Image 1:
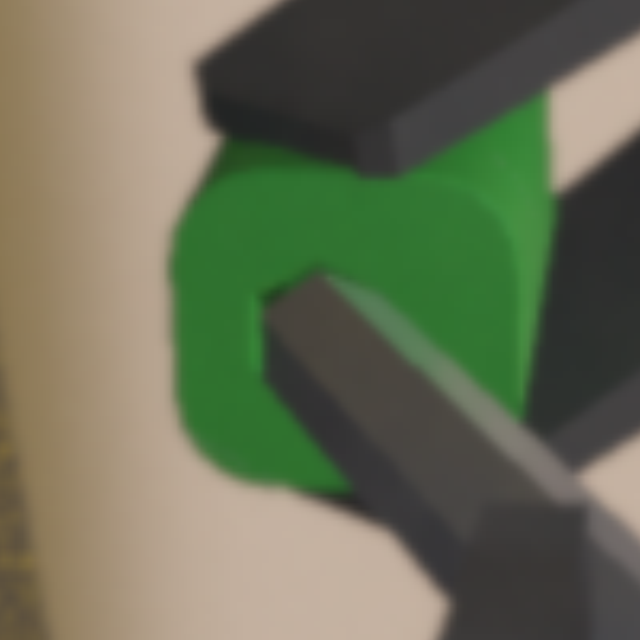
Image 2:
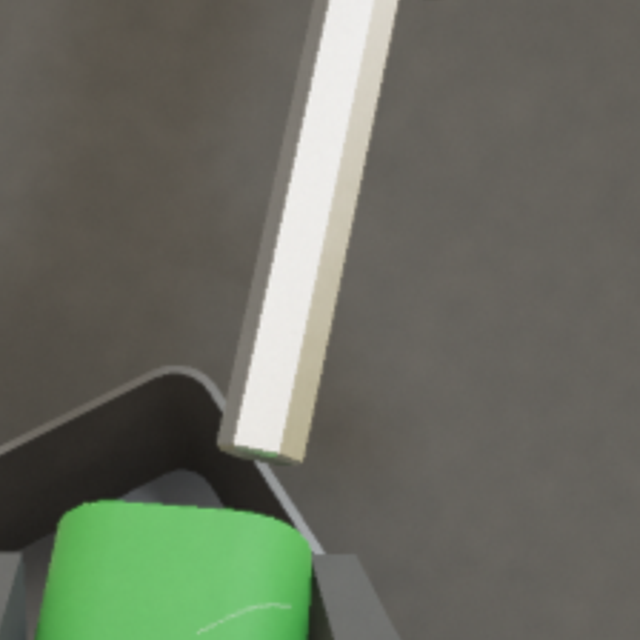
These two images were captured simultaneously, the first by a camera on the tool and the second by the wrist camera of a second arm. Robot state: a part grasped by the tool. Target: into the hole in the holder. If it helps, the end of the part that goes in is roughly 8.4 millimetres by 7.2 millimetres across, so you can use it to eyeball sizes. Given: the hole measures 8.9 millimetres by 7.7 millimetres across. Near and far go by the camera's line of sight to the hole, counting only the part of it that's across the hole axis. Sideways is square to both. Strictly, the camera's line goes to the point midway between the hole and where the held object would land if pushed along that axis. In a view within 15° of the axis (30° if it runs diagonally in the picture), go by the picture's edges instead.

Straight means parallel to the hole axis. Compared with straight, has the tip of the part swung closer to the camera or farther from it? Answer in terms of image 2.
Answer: farther

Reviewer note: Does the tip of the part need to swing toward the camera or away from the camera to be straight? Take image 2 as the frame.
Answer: The tip needs to swing 24° toward the camera.

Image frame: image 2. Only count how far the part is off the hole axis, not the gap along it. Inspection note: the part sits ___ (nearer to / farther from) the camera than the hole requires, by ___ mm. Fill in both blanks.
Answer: Nearer to, 2.5 mm

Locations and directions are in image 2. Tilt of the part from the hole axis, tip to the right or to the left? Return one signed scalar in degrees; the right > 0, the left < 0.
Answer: -5

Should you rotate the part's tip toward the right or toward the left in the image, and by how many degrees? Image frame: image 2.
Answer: Toward the right, 5°

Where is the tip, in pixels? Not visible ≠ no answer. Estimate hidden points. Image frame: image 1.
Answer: [320, 337]

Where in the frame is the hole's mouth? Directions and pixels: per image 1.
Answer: [318, 332]

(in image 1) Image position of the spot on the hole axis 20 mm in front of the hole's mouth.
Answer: [265, 483]

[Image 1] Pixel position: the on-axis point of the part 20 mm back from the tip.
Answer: [420, 442]

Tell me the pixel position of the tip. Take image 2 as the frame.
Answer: [258, 458]

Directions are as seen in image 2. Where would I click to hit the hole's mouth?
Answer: [192, 571]

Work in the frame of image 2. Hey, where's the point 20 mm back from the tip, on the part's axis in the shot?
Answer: [300, 258]

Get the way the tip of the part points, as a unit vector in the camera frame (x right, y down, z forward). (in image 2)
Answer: [-0.22, 0.96, -0.17]

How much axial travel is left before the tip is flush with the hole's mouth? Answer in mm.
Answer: 11.3 mm

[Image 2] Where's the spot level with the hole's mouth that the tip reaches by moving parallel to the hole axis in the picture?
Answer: [245, 567]

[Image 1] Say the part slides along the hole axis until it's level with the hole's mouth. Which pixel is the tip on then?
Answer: [347, 260]

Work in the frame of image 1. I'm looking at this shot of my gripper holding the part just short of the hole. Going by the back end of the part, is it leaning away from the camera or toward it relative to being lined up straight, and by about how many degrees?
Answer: Toward the camera, 16°

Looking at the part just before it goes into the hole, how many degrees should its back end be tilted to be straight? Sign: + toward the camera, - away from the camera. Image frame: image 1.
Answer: -16°
